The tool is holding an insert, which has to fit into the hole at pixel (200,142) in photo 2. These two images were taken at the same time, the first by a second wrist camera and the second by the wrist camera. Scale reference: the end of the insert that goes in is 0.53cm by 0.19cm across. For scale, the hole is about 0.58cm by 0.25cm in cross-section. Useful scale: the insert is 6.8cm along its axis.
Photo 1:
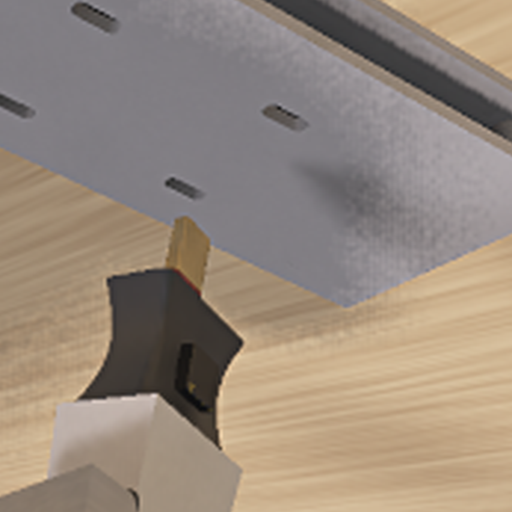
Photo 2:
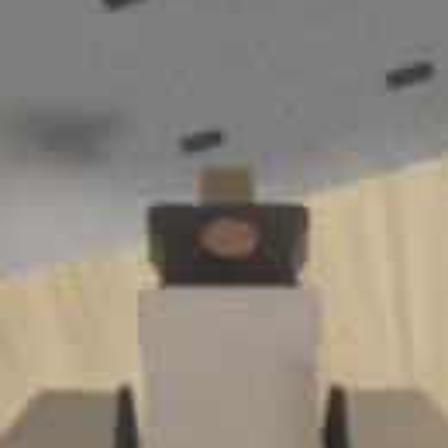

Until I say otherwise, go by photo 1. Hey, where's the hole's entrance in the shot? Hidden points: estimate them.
(285, 118)
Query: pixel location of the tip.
(193, 230)
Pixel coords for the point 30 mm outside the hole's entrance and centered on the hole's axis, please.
(267, 363)
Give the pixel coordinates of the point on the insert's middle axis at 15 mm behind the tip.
(167, 356)
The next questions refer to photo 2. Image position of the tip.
(227, 173)
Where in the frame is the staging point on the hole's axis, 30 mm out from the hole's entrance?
(171, 323)
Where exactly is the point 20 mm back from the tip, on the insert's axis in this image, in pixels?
(229, 309)
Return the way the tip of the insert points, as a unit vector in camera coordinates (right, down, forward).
[0.00, -0.42, 0.91]
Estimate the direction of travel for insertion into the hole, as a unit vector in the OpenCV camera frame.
[0.08, -0.43, 0.90]
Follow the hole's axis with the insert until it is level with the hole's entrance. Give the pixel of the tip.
(237, 88)
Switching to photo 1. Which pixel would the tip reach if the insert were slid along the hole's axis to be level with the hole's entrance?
(208, 113)
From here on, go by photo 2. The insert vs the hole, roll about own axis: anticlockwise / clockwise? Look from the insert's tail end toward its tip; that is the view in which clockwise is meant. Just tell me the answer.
Clockwise
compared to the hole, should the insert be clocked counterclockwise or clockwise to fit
counterclockwise
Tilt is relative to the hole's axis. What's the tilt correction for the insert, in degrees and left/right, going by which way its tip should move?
4° right
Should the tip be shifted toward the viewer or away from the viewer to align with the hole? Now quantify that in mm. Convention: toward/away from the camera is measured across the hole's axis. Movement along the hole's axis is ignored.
8.2 mm away
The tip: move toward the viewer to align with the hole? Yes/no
No
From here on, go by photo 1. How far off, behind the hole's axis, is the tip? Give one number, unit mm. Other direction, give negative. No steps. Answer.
+0.6
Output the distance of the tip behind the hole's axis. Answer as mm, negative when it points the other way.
+0.6
